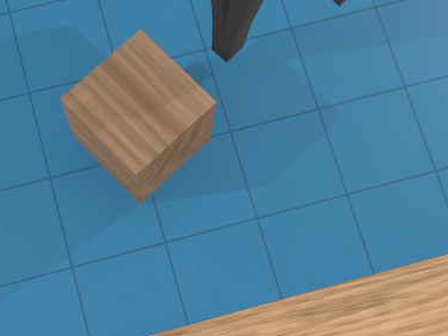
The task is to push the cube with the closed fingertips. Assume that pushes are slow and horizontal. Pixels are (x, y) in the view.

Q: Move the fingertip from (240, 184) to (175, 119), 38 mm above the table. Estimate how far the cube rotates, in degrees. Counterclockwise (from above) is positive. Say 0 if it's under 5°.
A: 8
